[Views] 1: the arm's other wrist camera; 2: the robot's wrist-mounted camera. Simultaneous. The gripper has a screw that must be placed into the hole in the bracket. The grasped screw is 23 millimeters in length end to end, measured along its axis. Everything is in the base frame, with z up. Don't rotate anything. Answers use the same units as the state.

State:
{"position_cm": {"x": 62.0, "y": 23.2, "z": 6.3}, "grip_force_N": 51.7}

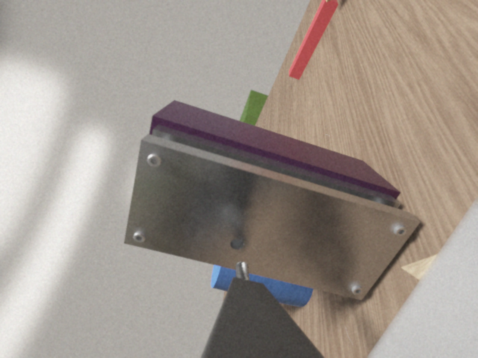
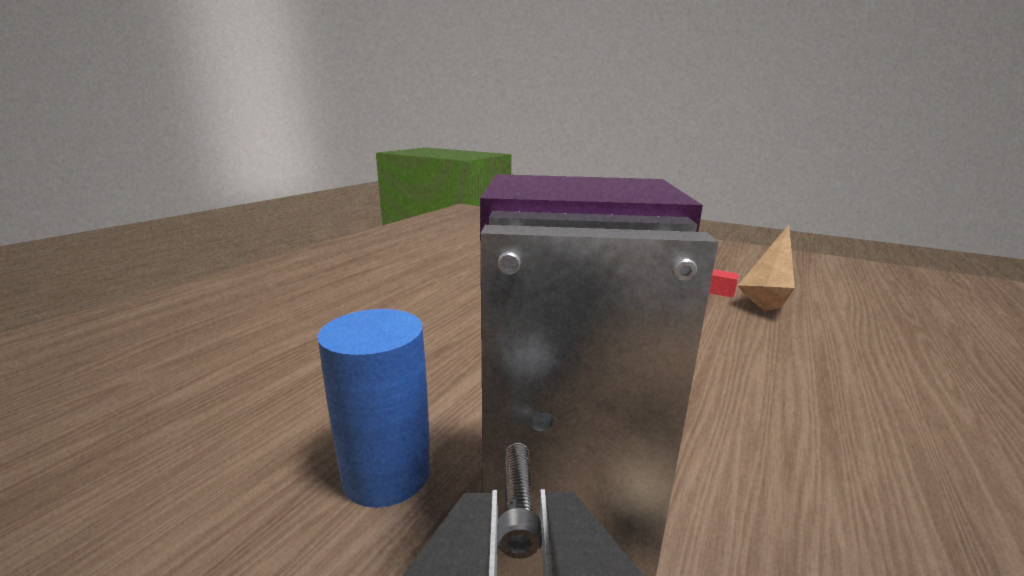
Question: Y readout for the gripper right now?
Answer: 23.2
